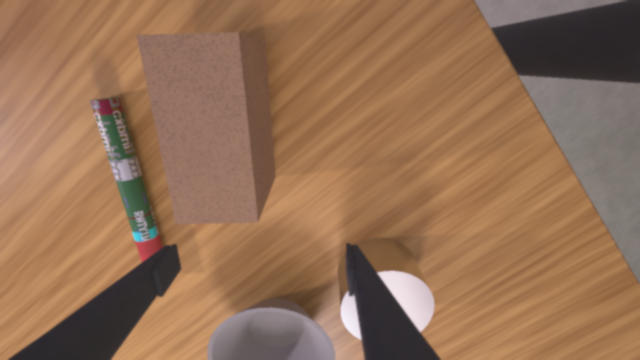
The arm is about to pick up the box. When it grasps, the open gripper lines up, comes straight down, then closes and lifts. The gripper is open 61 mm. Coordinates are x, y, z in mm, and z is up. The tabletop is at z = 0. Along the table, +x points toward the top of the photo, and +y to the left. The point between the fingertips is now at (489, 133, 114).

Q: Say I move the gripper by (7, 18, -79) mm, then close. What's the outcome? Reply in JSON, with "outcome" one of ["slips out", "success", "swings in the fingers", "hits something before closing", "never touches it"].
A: {"outcome": "hits something before closing"}

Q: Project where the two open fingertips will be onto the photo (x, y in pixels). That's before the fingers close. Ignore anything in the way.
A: (203, 168) and (305, 168)

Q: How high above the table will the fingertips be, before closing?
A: 35 mm

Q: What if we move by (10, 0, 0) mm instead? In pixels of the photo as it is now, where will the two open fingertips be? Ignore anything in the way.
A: (175, 233) and (346, 232)

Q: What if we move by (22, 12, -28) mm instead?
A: (170, 173) and (313, 172)

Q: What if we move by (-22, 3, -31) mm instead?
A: (207, 257) and (332, 257)

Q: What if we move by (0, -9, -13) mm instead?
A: (215, 238) and (366, 237)

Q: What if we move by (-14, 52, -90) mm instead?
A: (162, 194) and (255, 193)

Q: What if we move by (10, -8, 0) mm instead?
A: (197, 233) and (368, 232)

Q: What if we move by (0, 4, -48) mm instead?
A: (212, 201) and (331, 201)
